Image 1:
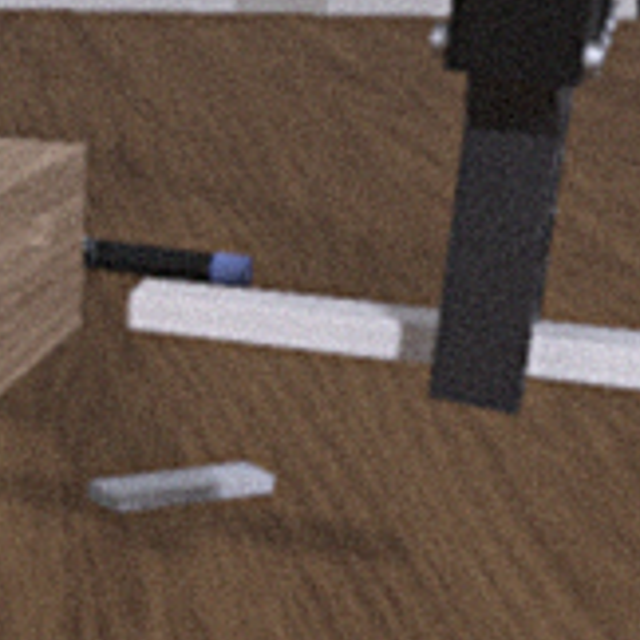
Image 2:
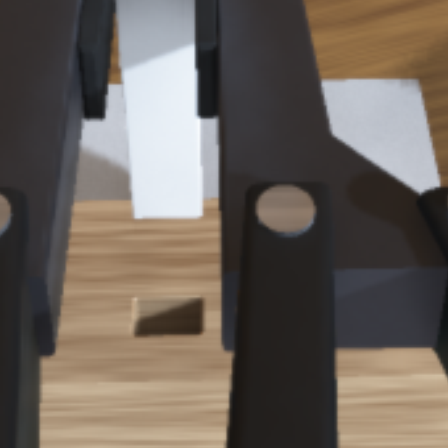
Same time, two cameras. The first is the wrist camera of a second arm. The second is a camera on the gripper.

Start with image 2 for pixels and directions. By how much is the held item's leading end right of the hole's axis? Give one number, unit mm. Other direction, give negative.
1

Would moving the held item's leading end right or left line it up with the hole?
Left

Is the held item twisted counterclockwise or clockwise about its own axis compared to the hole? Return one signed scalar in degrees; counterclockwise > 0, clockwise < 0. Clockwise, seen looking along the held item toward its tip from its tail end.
0

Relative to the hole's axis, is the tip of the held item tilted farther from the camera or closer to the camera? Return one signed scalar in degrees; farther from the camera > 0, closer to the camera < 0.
0

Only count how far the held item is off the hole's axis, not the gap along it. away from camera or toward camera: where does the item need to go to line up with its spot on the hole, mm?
toward camera, 8 mm

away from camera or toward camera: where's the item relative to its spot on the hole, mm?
away from camera, 8 mm
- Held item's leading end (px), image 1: [136, 302]
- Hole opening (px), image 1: [39, 233]
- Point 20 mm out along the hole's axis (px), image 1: [185, 248]
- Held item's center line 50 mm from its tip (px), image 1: [537, 348]
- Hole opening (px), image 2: [167, 315]
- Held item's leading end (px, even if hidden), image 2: [167, 203]
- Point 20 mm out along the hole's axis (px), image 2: [163, 230]
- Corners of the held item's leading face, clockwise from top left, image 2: [137, 190], [198, 189], [198, 216], [136, 217]
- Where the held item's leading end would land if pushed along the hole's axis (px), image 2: [170, 260]
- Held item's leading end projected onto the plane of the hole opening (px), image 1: [37, 291]

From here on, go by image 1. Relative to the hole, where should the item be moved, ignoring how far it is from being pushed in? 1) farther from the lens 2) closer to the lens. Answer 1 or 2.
2

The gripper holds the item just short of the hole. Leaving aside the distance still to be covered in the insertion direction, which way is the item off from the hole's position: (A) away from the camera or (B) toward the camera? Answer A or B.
A
